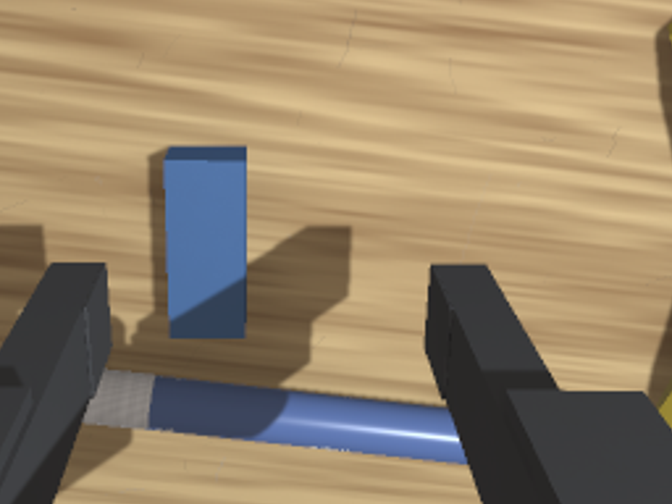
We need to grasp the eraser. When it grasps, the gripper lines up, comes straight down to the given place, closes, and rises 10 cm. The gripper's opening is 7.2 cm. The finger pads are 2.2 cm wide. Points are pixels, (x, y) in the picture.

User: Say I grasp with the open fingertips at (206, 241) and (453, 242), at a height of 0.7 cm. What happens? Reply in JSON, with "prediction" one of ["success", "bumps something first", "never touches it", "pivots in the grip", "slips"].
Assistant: {"prediction": "bumps something first"}
